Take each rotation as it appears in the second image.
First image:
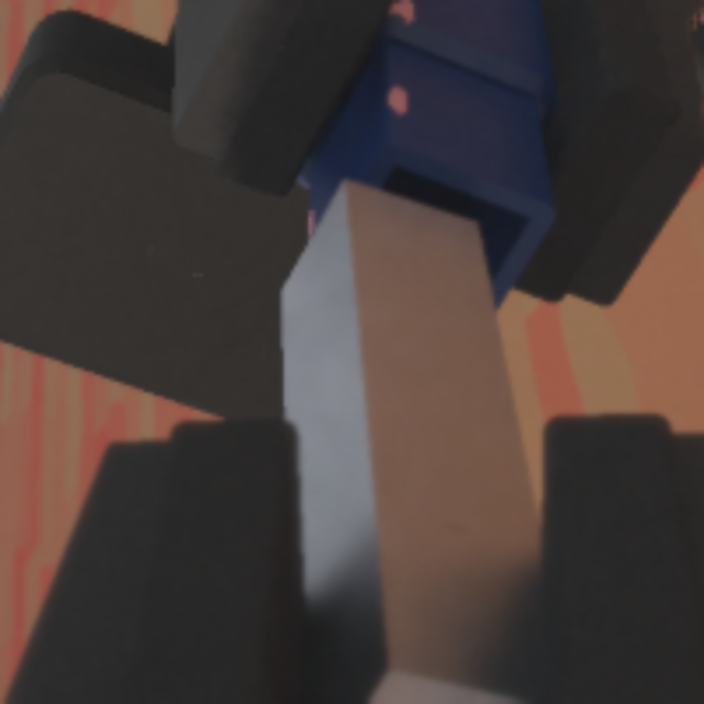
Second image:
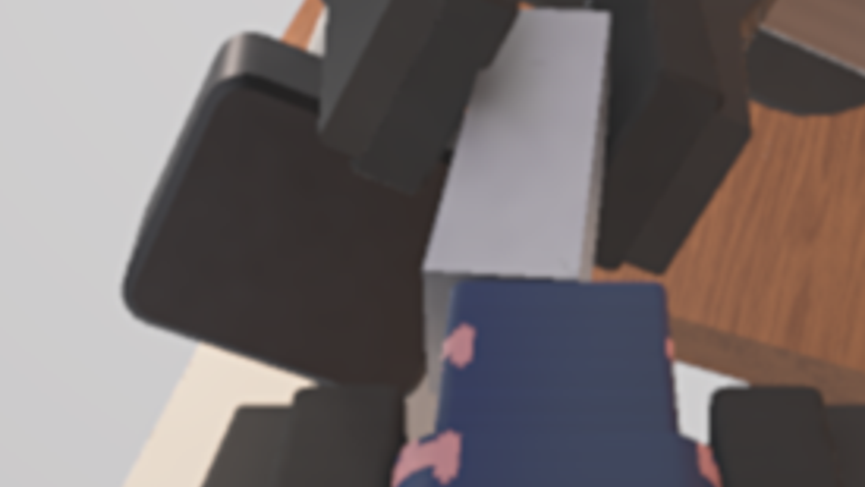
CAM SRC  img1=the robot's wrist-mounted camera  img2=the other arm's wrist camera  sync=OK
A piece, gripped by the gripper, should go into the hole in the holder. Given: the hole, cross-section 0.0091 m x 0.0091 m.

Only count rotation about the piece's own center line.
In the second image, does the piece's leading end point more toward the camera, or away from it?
Toward

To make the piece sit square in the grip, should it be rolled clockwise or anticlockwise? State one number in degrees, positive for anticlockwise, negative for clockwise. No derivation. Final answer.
-27
